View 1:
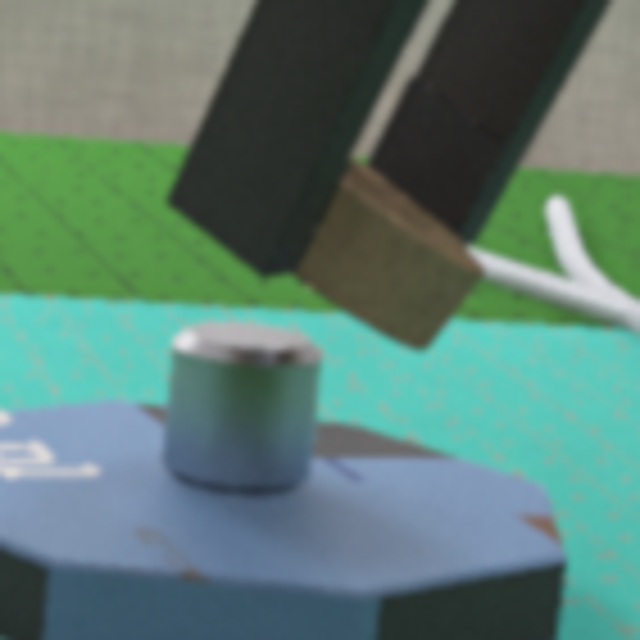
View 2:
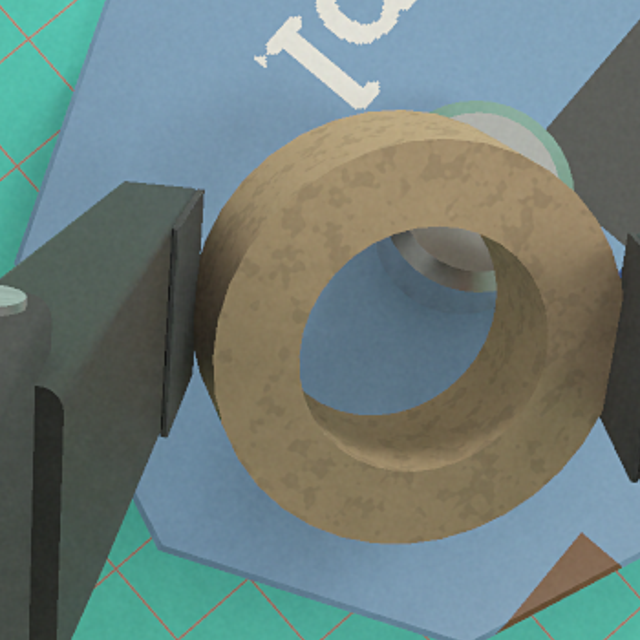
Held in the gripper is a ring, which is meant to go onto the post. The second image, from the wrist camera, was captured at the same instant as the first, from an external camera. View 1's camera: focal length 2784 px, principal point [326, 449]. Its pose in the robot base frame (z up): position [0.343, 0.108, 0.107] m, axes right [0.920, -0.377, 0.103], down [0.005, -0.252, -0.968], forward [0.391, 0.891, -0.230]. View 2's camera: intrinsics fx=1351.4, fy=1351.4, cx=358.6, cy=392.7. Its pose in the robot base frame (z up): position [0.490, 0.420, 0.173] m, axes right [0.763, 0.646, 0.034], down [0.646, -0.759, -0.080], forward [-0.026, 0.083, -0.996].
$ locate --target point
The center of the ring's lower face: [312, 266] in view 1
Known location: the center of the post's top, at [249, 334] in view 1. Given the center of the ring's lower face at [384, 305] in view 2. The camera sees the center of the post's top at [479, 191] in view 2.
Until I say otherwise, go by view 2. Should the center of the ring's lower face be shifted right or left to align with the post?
Right

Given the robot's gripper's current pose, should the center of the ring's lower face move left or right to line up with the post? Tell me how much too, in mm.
10.7 mm right

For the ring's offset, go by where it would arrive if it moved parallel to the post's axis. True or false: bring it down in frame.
False

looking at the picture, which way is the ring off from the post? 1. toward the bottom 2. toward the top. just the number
1

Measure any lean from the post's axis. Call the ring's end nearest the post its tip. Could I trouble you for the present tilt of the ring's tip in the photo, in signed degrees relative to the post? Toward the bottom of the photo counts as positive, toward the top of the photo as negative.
-26.3°

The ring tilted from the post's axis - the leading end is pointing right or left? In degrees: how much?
13.5° left

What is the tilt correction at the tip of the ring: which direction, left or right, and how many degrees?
Right, 13.5°
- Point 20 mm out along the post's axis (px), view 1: [263, 190]
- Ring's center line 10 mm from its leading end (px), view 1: [358, 205]
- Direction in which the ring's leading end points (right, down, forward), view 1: [-0.59, 0.79, 0.19]
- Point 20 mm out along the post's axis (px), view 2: [506, 141]
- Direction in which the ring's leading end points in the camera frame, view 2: [-0.26, -0.37, 0.89]
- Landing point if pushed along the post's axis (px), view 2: [378, 323]
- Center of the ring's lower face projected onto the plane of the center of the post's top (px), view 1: [302, 364]
